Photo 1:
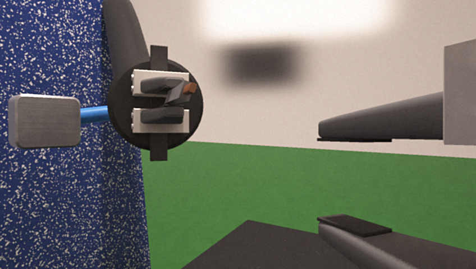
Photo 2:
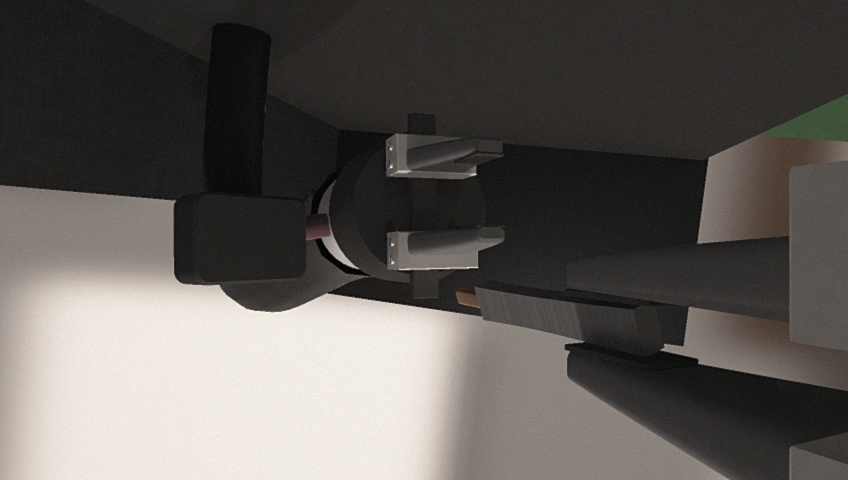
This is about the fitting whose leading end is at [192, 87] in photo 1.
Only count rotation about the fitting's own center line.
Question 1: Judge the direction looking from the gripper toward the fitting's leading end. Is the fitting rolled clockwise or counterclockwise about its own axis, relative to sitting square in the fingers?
counterclockwise

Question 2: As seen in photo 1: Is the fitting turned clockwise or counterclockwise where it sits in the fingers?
clockwise
